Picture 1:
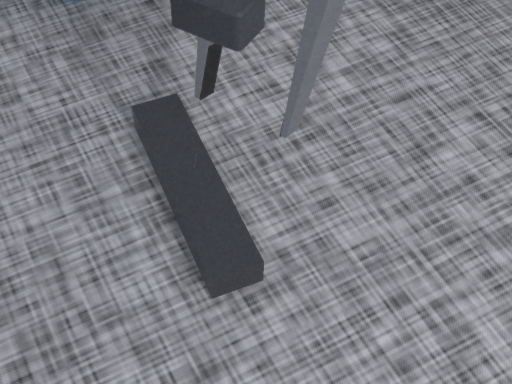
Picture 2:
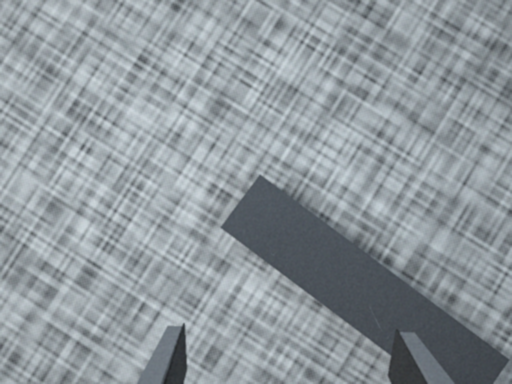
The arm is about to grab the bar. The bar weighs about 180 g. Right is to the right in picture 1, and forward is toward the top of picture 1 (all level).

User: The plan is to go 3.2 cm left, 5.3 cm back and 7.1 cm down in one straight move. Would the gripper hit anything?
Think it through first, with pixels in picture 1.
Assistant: Path of the gripper's tip: [245, 114] to [197, 243]
Height above the table: 13.6 cm to 6.6 cm
Nothing is in the way.
Answer: No
